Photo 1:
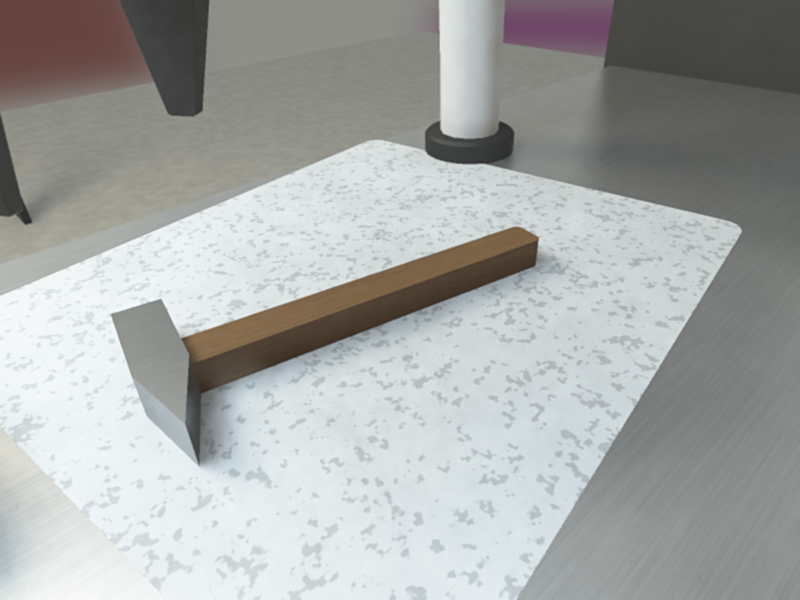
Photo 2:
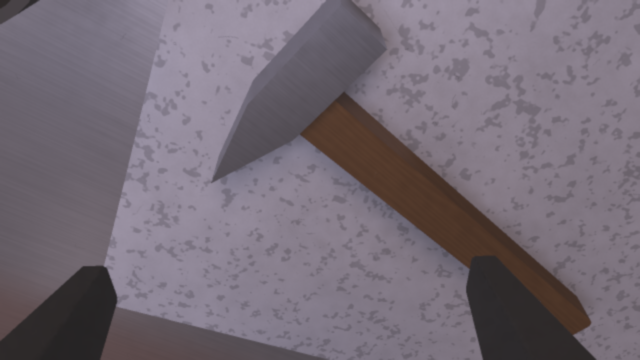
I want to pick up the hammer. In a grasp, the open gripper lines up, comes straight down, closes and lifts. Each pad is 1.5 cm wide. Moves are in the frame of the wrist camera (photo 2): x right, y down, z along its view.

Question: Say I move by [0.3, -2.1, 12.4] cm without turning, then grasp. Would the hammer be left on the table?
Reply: Yes
